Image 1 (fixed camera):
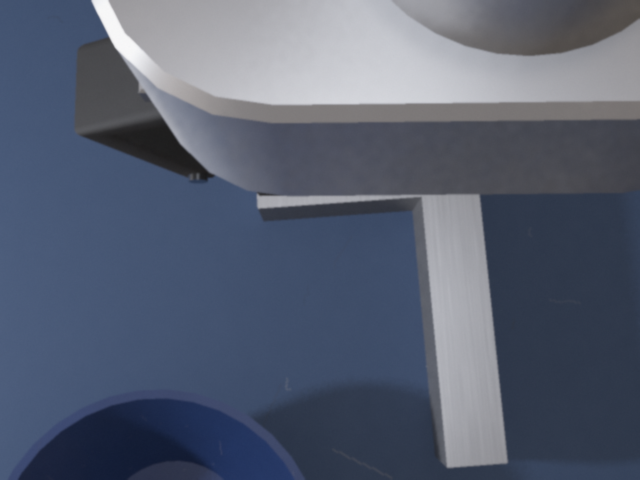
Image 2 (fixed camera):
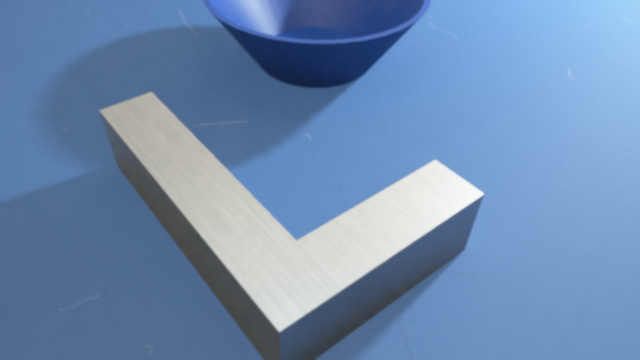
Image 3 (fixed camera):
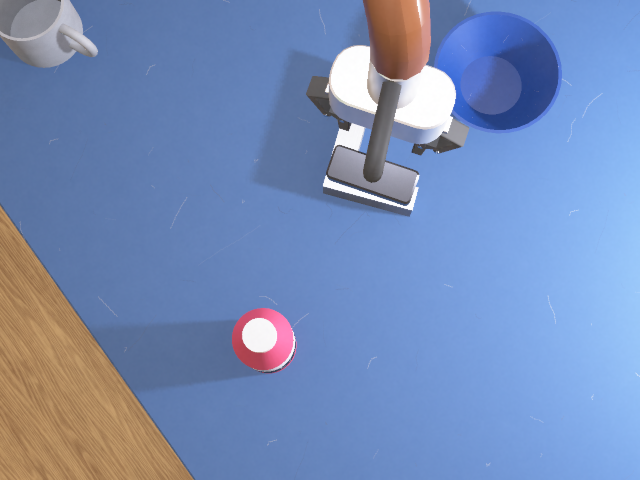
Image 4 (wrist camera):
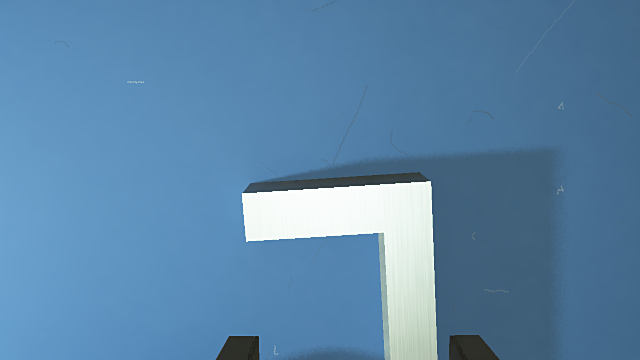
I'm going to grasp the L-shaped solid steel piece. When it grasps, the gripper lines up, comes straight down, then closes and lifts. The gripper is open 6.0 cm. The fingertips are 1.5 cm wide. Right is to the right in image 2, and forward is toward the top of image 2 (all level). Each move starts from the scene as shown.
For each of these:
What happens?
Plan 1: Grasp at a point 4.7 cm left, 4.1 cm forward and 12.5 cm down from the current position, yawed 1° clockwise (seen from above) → A finger hits the L-shaped solid steel piece on the way in.
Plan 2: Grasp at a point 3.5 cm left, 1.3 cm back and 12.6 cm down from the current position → It's held firmly, and lifts cleanly.
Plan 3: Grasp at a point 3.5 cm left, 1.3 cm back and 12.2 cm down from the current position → It's held firmly, and lifts cleanly.
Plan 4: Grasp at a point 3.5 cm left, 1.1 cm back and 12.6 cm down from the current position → It's held firmly, and lifts cleanly.
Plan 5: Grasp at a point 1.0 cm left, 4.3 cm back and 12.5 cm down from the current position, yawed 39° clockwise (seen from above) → It slips out as the fingers close.
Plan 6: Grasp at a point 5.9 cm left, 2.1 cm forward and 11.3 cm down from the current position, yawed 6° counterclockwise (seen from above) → It swings in the fingers, since they grip too far from its center of mass.
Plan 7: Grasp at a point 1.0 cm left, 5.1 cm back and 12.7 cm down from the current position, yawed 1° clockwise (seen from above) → A finger hits the L-shaped solid steel piece on the way in.
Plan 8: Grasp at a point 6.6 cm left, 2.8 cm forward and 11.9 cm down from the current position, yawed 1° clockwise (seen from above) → It swings in the fingers, since they grip too far from its center of mass.
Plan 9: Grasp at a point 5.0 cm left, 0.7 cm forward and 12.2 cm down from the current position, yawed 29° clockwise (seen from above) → It swings in the fingers, since they grip too far from its center of mass.
